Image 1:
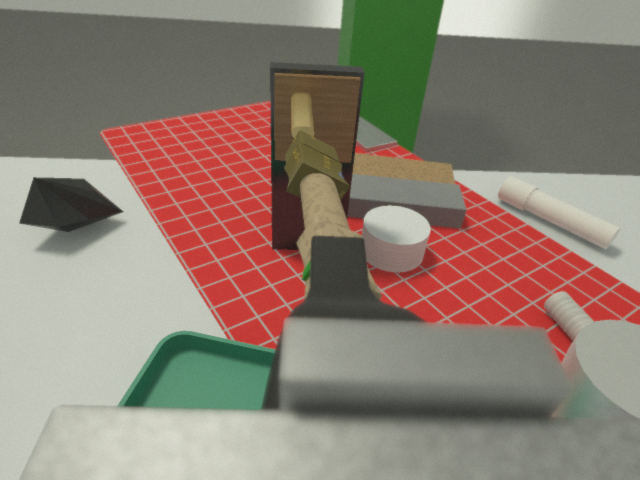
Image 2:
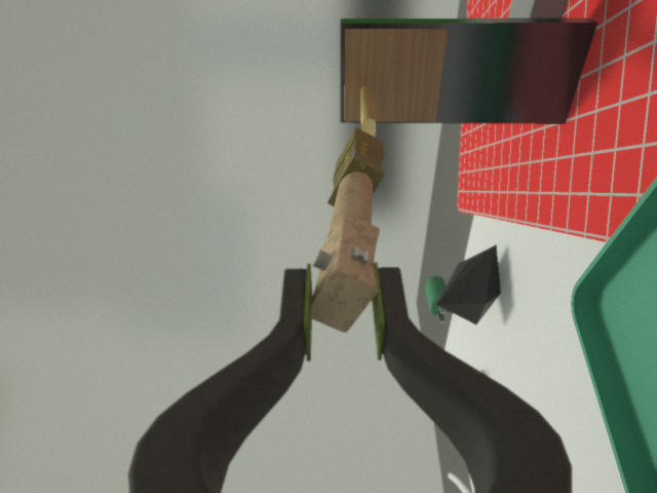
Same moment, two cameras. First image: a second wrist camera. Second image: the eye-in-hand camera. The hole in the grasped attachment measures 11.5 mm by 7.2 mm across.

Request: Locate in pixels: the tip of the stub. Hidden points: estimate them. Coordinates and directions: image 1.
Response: (303, 132)

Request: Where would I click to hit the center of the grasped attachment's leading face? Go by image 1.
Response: (310, 152)

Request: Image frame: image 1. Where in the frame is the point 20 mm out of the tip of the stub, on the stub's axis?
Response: (303, 152)

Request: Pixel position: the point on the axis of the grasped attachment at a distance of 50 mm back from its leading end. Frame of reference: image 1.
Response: (324, 214)

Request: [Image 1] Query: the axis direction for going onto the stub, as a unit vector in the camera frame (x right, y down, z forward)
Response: [-0.06, -0.63, 0.77]

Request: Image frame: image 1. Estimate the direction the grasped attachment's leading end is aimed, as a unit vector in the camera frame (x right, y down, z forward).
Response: [-0.12, -0.58, 0.80]

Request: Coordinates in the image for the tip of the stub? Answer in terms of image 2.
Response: (368, 129)

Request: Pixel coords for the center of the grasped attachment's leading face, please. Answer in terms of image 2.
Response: (359, 152)

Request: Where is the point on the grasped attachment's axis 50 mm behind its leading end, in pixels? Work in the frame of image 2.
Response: (352, 215)

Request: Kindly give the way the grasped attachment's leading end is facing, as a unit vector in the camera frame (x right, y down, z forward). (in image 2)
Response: [0.10, -0.58, 0.81]

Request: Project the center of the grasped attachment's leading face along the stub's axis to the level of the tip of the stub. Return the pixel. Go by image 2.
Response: (359, 124)

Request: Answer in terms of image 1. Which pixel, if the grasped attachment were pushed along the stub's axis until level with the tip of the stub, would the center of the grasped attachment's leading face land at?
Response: (308, 124)

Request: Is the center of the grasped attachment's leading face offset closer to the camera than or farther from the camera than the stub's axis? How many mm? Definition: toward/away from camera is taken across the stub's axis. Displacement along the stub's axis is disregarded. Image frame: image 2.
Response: Closer, 3 mm

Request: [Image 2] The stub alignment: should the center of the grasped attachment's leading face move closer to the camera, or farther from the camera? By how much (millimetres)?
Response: Farther, 3 mm

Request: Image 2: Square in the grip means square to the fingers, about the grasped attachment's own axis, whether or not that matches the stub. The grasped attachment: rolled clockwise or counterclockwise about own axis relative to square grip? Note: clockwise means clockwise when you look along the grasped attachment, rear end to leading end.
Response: Clockwise

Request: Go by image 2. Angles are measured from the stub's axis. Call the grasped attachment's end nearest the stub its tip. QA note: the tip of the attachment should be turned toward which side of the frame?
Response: Left

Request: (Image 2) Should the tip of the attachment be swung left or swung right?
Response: It should be swung left.

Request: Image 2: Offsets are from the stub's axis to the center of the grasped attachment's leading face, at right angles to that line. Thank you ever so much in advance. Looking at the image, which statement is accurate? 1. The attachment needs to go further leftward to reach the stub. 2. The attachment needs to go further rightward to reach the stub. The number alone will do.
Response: 2

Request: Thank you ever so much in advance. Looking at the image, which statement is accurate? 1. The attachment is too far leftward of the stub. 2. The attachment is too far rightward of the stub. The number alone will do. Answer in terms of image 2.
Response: 1

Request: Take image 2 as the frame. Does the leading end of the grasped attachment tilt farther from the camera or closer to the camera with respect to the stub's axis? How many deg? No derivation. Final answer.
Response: Farther, 3°

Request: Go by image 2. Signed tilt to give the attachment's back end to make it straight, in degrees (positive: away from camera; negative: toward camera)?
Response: +3°

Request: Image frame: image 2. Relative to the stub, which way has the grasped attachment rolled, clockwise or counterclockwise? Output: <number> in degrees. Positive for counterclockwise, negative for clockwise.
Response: -27

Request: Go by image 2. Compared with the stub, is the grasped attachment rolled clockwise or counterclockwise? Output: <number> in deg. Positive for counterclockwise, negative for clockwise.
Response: -27
